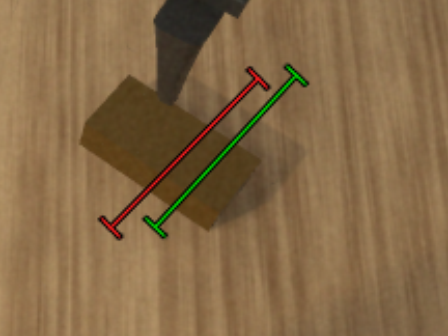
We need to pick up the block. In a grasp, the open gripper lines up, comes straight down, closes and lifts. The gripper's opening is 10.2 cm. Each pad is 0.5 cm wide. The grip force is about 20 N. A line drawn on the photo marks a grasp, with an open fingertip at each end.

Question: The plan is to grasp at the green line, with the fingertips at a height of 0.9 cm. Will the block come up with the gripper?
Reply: Yes
